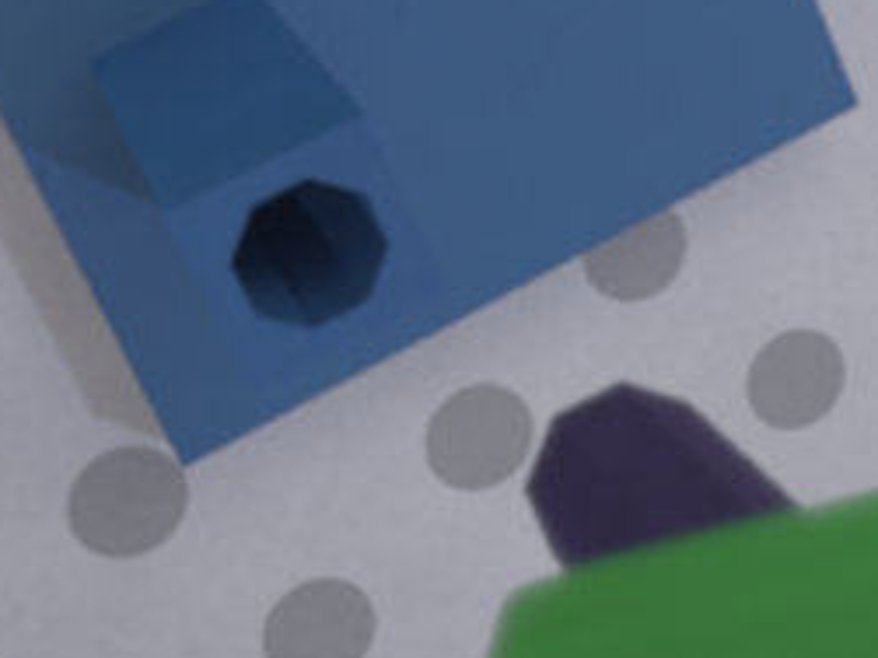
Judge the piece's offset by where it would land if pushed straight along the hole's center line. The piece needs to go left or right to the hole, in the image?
Left
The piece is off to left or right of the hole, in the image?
Right
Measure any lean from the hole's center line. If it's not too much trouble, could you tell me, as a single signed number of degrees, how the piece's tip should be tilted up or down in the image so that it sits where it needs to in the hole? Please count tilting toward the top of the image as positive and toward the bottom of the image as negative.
+4°
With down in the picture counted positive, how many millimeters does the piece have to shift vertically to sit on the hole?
2 mm
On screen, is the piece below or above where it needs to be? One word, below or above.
above
